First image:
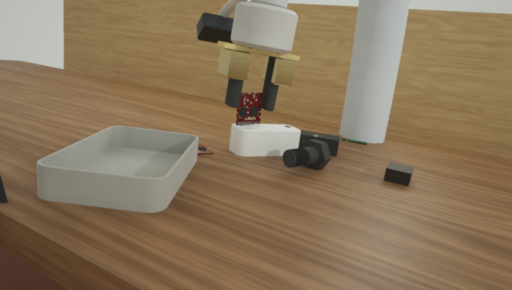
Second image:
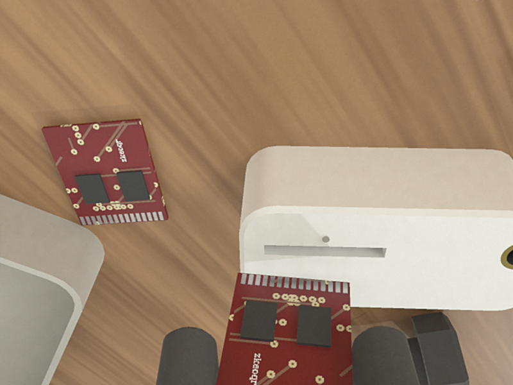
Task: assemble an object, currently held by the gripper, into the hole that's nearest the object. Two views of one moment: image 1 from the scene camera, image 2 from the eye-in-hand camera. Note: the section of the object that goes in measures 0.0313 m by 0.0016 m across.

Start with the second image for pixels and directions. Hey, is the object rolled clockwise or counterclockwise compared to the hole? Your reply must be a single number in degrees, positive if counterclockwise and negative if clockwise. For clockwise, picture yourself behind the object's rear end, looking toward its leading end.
0

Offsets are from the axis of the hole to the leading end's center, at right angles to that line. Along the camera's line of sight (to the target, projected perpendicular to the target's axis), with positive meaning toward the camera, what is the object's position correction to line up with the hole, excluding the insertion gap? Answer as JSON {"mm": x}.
{"mm": 6.9}

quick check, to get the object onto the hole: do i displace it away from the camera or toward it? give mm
toward the camera, 6.9 mm

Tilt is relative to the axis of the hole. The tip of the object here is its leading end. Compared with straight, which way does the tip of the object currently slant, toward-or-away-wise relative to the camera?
Toward the camera

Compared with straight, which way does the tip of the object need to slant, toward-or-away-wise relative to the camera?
Away from the camera

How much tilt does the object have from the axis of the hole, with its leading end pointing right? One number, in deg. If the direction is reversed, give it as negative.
5

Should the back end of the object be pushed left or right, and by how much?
Right, 5°

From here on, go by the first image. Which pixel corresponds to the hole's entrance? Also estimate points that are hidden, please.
(251, 125)

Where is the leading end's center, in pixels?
(248, 124)

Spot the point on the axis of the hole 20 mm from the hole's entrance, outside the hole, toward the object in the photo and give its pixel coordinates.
(253, 109)

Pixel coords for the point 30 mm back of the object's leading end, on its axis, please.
(249, 100)

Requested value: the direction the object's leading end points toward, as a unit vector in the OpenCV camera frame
[-0.08, 0.94, 0.34]

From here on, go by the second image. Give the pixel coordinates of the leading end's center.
(293, 278)

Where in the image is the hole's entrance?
(324, 251)

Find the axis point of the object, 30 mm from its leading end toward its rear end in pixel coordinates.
(284, 378)

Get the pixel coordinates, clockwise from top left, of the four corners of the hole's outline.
(264, 244), (386, 247), (384, 257), (264, 254)

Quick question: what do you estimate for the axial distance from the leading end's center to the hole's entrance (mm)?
3.1 mm

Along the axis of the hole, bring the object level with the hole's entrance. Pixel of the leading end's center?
(292, 270)

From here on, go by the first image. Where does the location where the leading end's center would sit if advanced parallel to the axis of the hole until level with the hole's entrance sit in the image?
(247, 127)
